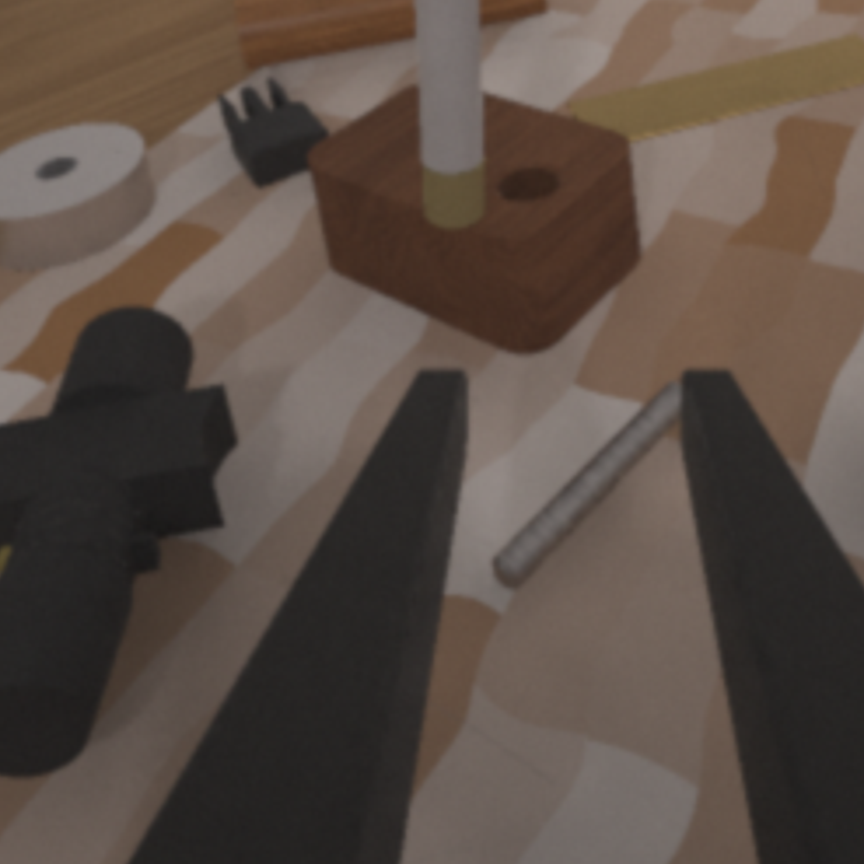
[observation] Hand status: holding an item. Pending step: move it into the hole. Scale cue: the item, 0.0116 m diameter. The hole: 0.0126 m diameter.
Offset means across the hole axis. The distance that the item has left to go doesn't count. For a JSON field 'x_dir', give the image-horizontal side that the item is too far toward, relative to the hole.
left
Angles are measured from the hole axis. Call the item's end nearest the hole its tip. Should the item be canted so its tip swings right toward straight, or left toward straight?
Right
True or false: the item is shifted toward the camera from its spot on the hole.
True
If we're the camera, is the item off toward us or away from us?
toward us
